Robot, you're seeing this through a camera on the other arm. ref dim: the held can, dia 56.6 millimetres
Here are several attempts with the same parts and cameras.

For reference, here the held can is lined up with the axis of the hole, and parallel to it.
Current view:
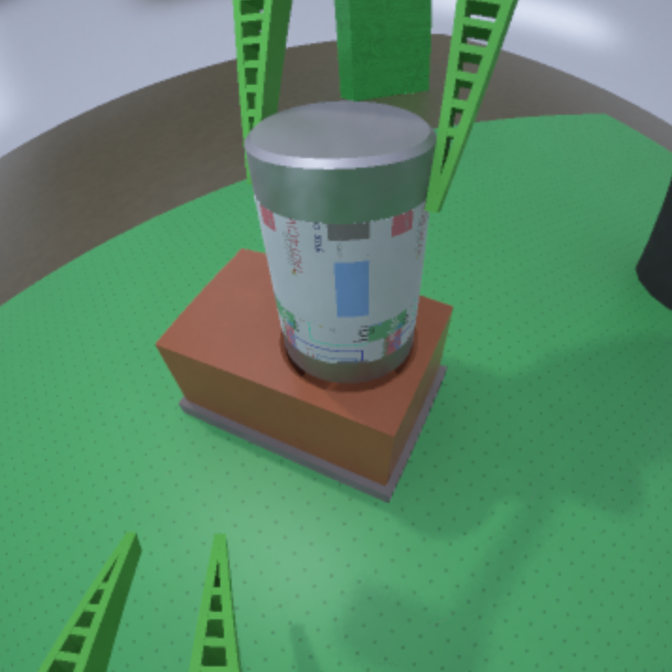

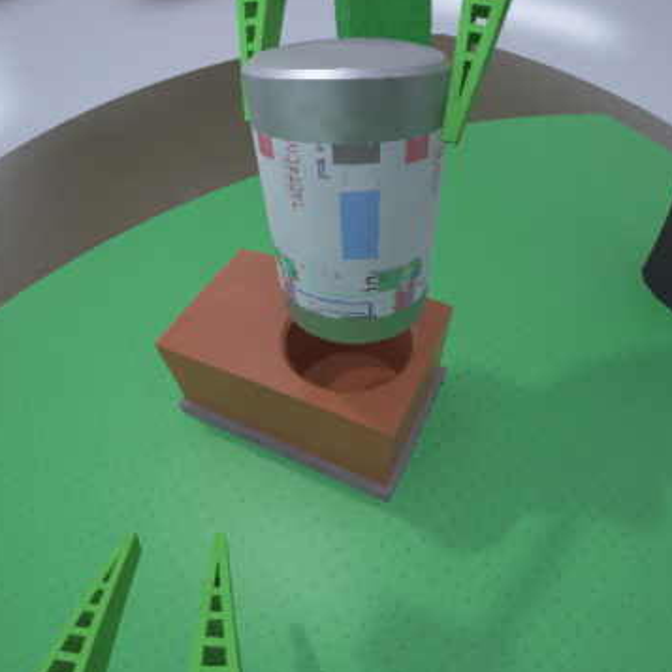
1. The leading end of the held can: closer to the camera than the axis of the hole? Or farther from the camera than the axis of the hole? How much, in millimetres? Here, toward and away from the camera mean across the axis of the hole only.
0.3 mm farther

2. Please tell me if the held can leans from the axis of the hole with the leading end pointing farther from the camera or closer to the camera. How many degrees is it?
0.0°

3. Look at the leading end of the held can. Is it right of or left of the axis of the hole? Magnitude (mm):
3.0 mm right

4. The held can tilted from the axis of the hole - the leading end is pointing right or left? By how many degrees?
0.0°

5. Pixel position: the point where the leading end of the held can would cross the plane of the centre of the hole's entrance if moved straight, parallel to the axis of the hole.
(355, 335)

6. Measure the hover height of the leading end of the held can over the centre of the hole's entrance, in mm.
24.8

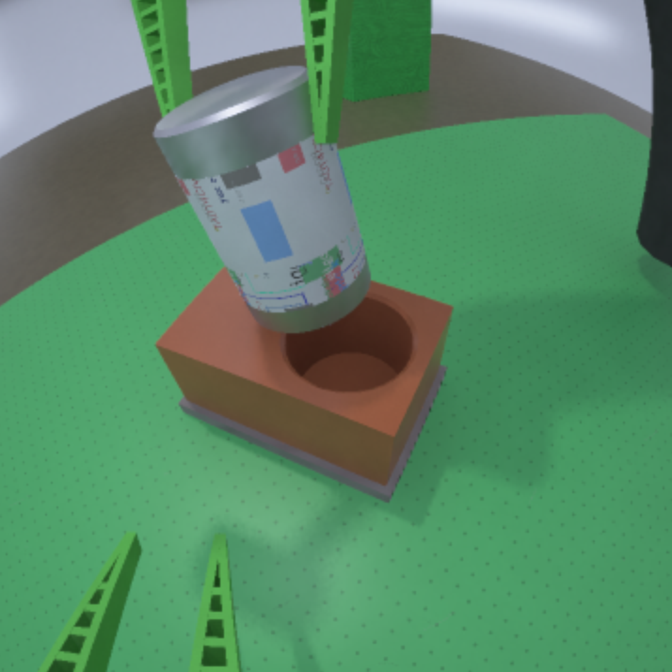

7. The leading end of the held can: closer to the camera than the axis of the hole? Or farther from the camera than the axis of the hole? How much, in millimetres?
19.4 mm farther

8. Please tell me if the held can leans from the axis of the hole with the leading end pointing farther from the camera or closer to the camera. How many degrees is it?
1.9° closer

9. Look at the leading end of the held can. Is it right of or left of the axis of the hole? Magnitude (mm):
15.6 mm left

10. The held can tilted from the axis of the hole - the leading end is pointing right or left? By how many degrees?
11.1° right

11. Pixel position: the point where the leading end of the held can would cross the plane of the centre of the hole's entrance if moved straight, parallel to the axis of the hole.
(312, 308)

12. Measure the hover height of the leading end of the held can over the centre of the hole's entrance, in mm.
11.8

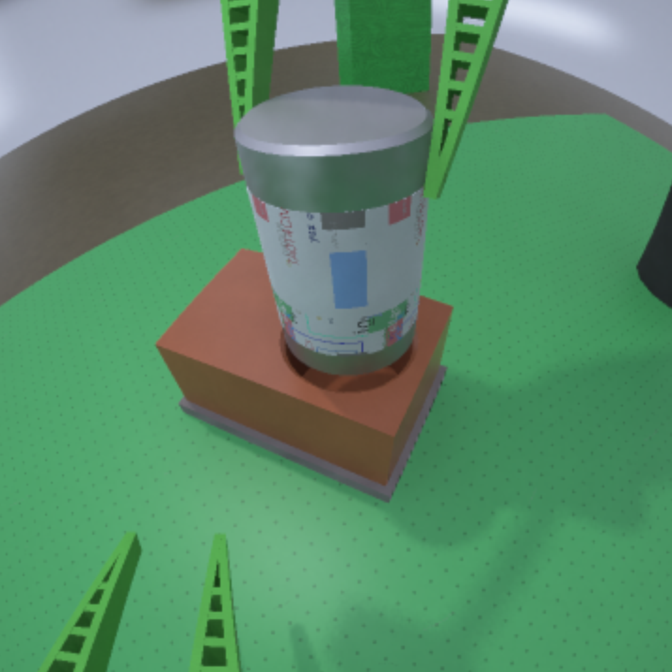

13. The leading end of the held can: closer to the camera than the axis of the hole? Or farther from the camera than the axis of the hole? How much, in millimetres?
0.1 mm farther

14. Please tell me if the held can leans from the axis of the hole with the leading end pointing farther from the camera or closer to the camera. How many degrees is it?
1.7° farther

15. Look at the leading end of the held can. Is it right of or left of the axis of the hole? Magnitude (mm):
0.5 mm right

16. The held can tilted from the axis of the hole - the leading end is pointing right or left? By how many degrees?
1.3° right

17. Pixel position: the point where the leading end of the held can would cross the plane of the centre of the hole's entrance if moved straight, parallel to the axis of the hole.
(349, 335)

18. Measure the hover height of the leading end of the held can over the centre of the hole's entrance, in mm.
7.0

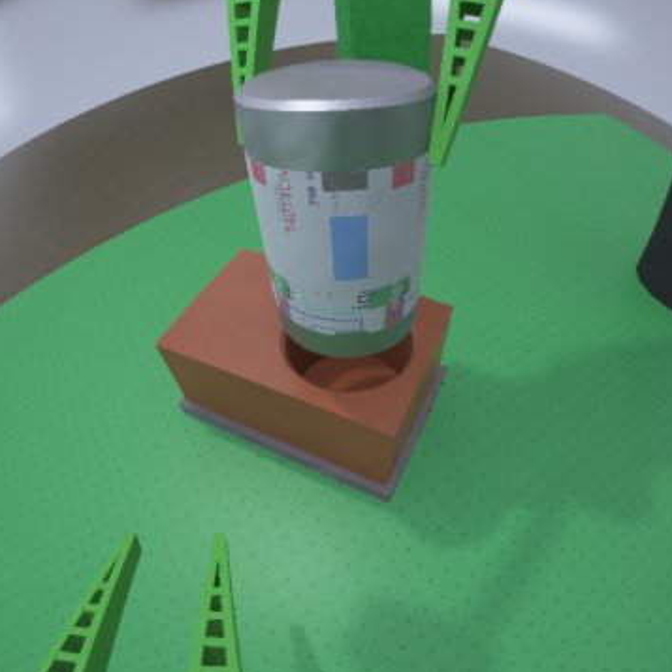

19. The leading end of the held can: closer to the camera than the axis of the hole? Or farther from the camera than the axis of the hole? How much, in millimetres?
0.3 mm farther

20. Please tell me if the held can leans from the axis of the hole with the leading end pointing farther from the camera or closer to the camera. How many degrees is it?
0.1° closer

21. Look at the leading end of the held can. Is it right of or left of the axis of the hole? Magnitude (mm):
0.1 mm left

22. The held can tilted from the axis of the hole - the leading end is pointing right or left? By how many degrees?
0.3° right

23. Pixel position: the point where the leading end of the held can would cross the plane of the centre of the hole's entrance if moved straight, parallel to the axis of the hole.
(348, 335)

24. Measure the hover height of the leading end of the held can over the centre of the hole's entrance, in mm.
16.8

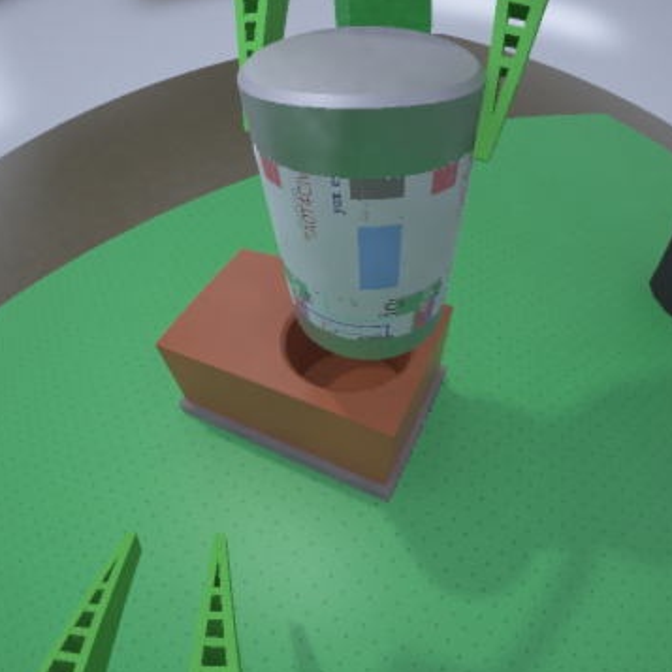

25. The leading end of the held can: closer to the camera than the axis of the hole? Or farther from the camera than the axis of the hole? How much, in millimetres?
7.0 mm closer

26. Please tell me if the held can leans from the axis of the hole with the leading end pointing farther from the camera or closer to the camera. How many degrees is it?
8.2° farther

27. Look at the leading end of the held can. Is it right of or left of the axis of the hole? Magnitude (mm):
8.1 mm right

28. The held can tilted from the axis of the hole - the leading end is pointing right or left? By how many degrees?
1.1° right

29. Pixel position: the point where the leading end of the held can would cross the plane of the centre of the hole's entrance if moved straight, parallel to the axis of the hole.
(367, 348)

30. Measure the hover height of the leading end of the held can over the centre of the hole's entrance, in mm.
28.8

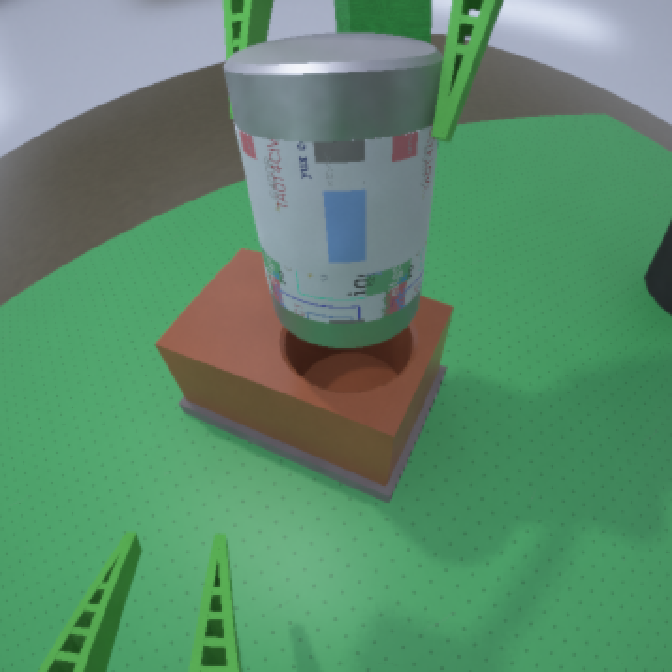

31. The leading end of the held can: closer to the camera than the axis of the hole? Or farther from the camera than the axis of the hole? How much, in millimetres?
4.1 mm closer

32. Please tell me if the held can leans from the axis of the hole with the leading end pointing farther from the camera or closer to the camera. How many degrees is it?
0.0°

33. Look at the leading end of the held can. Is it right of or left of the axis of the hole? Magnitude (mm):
0.5 mm left

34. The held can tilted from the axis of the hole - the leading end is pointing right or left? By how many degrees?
0.0°

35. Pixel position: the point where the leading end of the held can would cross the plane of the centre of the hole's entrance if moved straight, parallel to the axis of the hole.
(347, 343)

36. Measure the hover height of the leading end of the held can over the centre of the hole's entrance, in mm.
27.5
